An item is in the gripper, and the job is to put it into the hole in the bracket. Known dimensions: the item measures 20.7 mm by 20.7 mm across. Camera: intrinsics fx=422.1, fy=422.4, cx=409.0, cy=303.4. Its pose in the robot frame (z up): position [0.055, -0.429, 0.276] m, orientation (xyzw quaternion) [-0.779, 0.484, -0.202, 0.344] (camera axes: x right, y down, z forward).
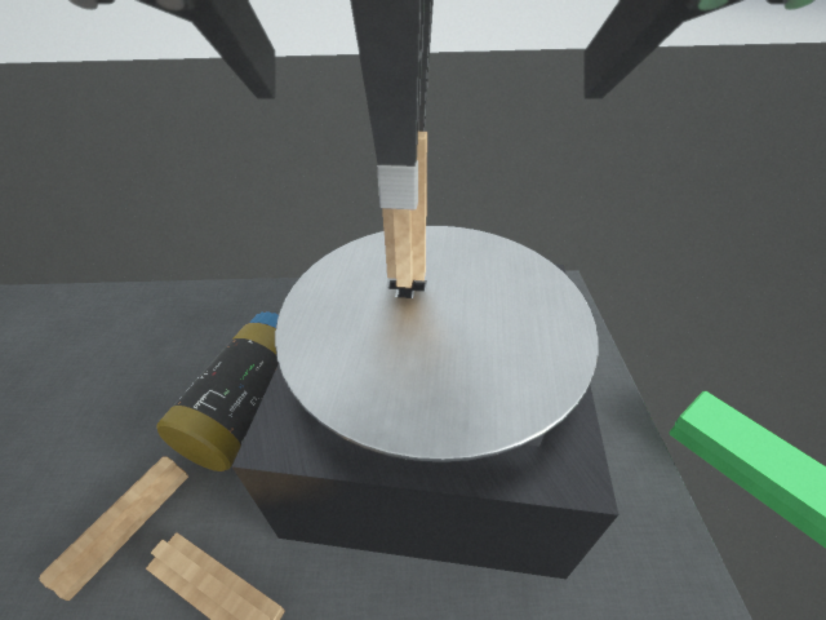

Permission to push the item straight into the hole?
Yes. It's lined up and straight, so push it straight in.
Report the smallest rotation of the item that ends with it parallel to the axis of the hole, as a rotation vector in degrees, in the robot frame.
[0, 0, 0]
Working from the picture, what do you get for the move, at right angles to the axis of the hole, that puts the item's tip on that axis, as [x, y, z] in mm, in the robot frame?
[0.1, 0.1, 0.0]
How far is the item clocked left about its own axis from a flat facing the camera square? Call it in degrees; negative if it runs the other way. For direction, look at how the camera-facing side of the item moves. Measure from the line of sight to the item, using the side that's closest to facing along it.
9
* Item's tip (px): (406, 275)
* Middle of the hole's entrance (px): (406, 284)
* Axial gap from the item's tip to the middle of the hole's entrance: 7 mm
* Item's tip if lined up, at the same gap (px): (406, 275)
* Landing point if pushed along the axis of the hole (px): (406, 284)
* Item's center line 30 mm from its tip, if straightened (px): (405, 230)
